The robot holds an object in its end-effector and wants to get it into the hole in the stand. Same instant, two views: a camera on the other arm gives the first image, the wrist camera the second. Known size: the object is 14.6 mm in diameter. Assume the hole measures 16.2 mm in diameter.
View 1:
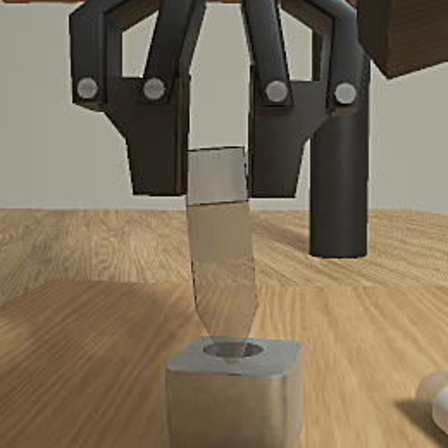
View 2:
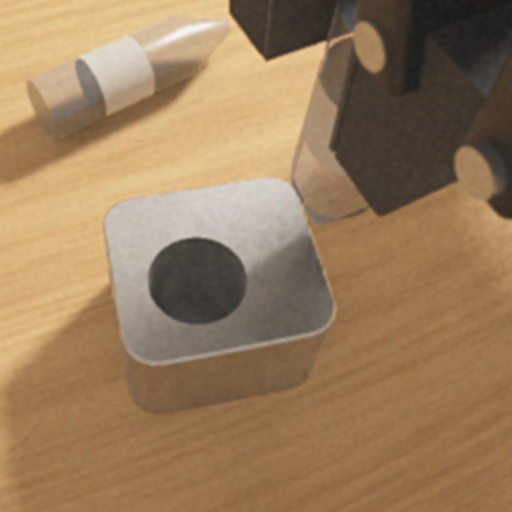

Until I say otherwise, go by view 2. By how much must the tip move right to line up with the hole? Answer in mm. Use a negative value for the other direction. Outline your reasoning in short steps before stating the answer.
Tip at x=320, y=216, hole at x=197, y=279
Gap along the axis ≈ 3.3 mm
Pushed straight in, it lands at x=317, y=226
Its miss has a component of 107.8 px right
Scale that way ≈ 6.03 px/mm
Offset = 107.8 / 6.03 = 17.9 mm
Answer: -17.9

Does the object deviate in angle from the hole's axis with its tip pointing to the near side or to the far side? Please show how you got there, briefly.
If it were straight, the object would be seen about 35° from end-on
It's seen about 30° from end-on
Its back end leans 35 - 30 = 5° to the near side, so its tip points to the far side
Answer: far side

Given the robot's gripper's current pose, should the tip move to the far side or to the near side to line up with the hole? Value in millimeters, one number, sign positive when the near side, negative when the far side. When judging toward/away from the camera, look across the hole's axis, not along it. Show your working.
View 2: tip at x=320, y=216, hole at x=197, y=279
View 1: tip at x=232, y=362, hole at x=232, y=349
Let g be the gap along the axis, d the offset away from view 2's camera, and s the offset to the right in view 2
s ≈ 17.9 mm
In view 2 it looks 11.7 mm out along the axis: 0.48 g + 0.87 d - 0.13 s = 11.7
In view 1 it looks -3.0 mm out along the axis: 0.96 g - 0.17 d - 0.21 s = -3.0
Solving: g = 3.3 mm, d = 14.3 mm
Answer: 14.3
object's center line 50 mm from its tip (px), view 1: x=213, y=149
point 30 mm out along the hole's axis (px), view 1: x=232, y=239
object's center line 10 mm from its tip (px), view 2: x=332, y=186
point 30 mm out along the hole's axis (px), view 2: x=204, y=169
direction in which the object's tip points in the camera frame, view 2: [-0.05, 0.56, 0.82]
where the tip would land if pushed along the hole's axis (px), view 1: x=233, y=375

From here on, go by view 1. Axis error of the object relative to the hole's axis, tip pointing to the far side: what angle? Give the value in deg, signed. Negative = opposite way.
-1

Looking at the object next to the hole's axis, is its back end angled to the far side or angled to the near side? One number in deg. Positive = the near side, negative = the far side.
-1
